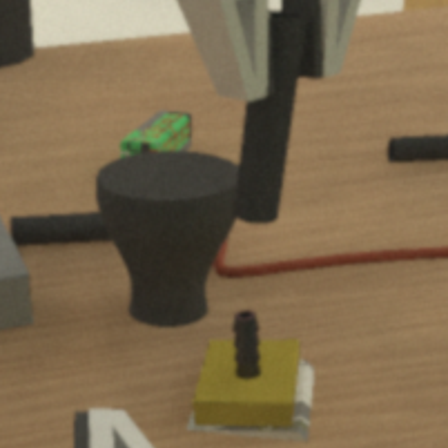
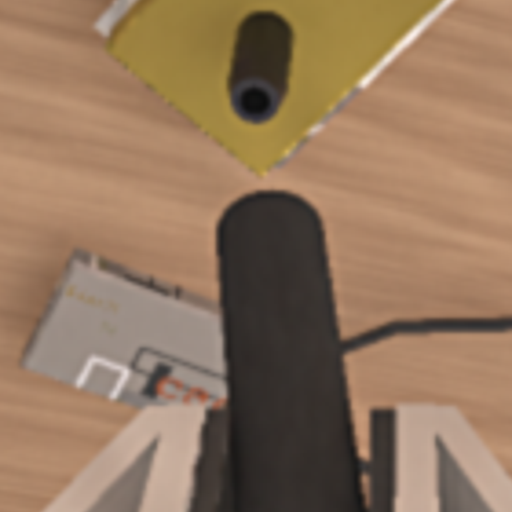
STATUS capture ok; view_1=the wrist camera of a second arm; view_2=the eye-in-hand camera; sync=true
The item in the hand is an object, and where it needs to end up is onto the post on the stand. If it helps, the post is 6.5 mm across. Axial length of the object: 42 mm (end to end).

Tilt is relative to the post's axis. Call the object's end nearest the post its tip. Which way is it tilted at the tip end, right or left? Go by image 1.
left

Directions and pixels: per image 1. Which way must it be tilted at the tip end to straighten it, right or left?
right

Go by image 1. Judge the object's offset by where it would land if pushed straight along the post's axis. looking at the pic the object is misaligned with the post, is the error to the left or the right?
to the right

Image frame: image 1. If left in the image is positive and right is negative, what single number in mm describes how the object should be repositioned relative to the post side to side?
+3.3 mm
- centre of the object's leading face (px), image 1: (255, 216)
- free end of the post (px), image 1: (245, 315)
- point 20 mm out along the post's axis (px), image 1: (241, 235)
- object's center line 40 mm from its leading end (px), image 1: (280, 25)
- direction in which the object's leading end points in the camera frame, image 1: [-0.02, 0.83, 0.56]
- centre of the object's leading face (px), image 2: (269, 232)
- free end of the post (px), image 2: (254, 101)
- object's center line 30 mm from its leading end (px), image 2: (294, 457)
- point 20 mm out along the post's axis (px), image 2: (239, 196)
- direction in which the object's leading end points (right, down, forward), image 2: [-0.12, -0.68, 0.72]
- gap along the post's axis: 24.1 mm
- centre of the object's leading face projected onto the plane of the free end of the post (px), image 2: (284, 115)
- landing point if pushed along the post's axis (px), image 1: (259, 313)
